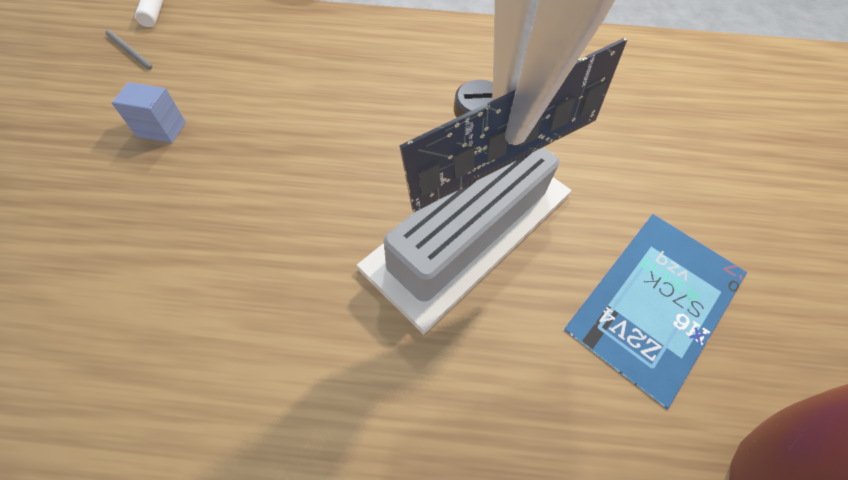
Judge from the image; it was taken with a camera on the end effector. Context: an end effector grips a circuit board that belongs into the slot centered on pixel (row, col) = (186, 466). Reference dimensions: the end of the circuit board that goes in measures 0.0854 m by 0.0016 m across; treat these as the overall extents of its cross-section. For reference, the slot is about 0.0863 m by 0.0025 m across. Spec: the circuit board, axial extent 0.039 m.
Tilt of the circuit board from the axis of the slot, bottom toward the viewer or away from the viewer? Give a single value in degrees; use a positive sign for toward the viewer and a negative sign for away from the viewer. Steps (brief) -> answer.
If it were straight, the circuit board would be seen about 42° from end-on
It's seen about 37° from end-on
Its back end leans 42 - 37 = 5° toward the viewer, so its bottom points away from the viewer
Answer: -5
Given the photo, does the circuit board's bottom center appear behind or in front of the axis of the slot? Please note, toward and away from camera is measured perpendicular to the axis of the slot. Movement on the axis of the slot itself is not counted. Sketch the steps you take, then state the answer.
Bottom at [506, 164], slot at [466, 186]
Gap along the axis ≈ 41.2 mm
Pushed straight in, it lands at [489, 220]
Its miss has a component of 27.8 px toward the viewer
Scale that way ≈ 1.63 px/mm
Offset = 27.8 / 1.63 = 17.1 mm
Answer: In front
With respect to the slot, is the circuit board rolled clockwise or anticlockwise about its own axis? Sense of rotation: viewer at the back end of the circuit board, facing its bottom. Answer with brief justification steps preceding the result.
Across its bottom, its midline runs from [417, 209] to [590, 121]
Matched to the slot, that would run from [436, 229] to [569, 105]
So it's rolled about 17° clockwise
Answer: Clockwise
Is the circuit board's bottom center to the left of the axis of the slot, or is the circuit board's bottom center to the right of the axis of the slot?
Right
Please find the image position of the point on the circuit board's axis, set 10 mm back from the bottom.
[509, 147]
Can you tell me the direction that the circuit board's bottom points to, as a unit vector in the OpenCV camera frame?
[0.09, 0.45, 0.89]
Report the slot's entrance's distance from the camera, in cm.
22.1 cm
